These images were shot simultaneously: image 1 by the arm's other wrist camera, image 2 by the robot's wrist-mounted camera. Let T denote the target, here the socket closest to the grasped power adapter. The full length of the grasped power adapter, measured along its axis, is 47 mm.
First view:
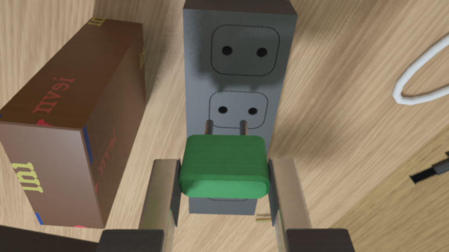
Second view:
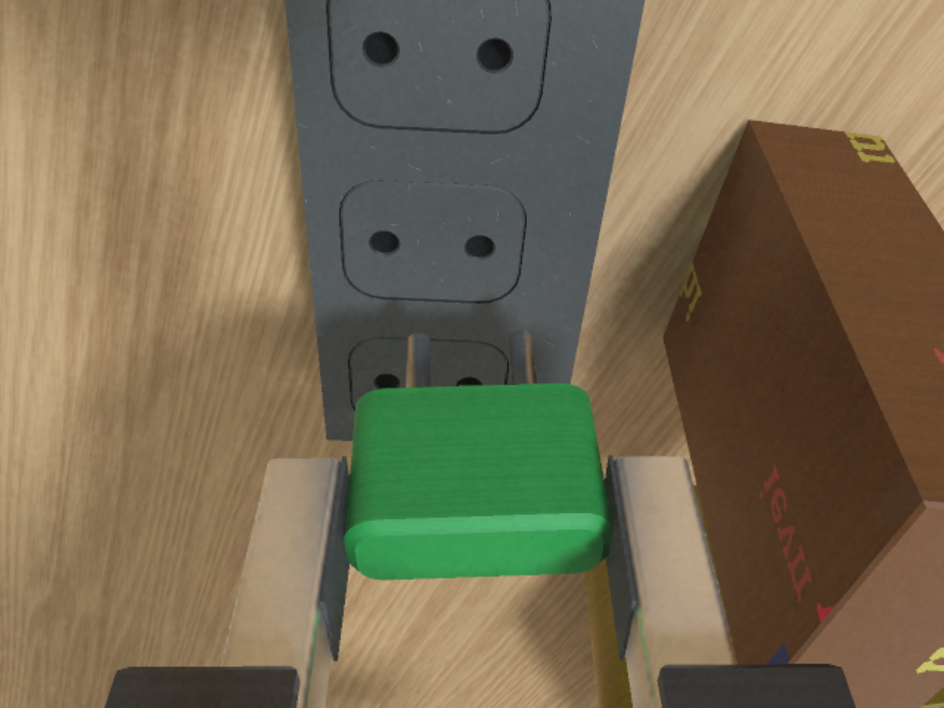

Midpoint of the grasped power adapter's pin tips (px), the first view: (226, 122)
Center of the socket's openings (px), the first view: (237, 110)
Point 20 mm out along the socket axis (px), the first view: (239, 131)
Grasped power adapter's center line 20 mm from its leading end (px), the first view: (225, 146)
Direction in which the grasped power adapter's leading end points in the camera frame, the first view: [0.03, -0.63, 0.78]
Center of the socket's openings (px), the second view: (432, 245)
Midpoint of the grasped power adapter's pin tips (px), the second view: (469, 338)
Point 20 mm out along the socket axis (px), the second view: (428, 311)
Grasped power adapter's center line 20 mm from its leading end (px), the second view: (473, 418)
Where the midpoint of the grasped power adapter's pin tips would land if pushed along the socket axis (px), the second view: (469, 272)
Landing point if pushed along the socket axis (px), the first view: (226, 101)
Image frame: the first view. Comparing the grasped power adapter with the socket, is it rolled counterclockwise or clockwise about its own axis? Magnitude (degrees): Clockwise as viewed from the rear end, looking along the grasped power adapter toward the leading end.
Counterclockwise, 4 deg
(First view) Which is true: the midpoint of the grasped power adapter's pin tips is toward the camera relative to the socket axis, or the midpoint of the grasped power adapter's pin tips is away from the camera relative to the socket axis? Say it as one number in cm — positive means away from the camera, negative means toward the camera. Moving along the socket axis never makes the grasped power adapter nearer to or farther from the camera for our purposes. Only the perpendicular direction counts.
-0.7
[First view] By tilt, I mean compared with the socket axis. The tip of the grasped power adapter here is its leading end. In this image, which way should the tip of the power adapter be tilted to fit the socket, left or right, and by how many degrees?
Left, 2 degrees
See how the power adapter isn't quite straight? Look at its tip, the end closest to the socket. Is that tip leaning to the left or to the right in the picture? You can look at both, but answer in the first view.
Right
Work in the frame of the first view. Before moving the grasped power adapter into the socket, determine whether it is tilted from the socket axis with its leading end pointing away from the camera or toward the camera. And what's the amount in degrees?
0 deg
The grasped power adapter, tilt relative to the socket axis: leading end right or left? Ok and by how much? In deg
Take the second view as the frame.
Left, 2 deg
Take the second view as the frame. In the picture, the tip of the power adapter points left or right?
left
